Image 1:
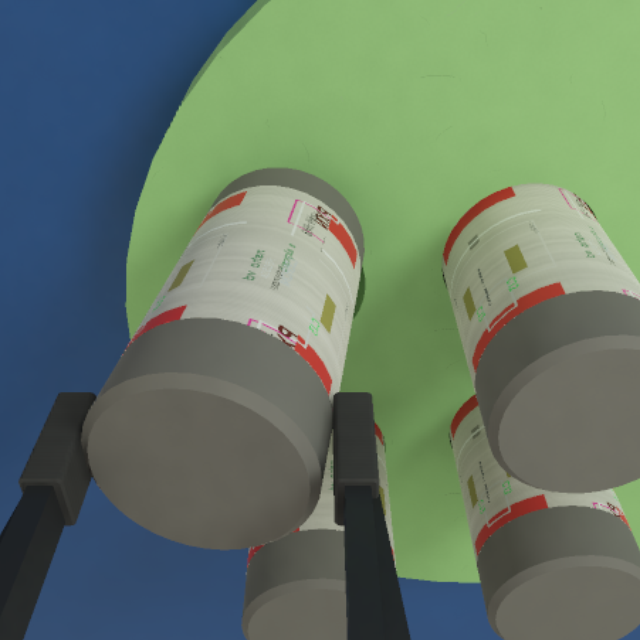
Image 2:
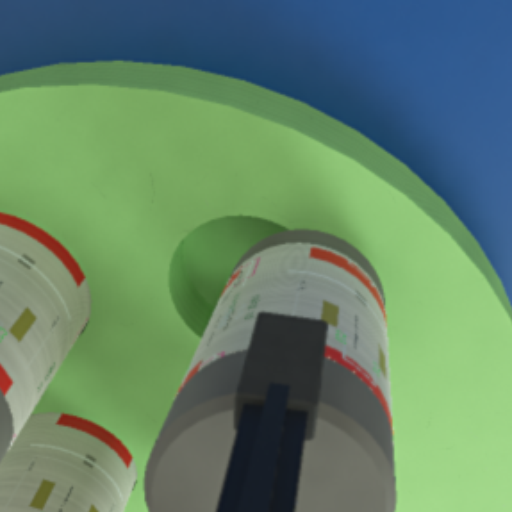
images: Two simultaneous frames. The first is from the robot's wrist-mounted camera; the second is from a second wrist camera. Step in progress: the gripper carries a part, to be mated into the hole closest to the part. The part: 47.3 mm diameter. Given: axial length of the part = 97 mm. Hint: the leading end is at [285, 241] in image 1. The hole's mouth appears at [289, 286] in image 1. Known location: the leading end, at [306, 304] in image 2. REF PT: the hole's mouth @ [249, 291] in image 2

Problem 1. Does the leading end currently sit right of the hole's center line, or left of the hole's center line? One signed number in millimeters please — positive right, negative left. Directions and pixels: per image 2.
+17.5

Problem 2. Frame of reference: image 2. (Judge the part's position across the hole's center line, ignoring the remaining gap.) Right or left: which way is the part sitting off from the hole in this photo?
right

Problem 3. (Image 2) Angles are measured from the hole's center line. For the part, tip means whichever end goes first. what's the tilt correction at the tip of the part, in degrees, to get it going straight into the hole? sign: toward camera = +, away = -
+7.6°

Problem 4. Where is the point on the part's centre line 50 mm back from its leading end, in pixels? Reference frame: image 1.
[250, 336]

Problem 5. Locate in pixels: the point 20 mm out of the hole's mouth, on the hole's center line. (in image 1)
[286, 321]

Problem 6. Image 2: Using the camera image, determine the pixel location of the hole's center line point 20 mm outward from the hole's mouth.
[239, 326]

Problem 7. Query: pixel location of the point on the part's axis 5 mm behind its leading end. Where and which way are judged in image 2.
[305, 311]

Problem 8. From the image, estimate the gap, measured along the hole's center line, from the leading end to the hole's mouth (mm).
3.6 mm

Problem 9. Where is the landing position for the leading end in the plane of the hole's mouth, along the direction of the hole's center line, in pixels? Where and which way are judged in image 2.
[307, 298]

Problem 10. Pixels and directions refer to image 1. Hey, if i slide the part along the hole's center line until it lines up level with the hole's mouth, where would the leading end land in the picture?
[286, 236]
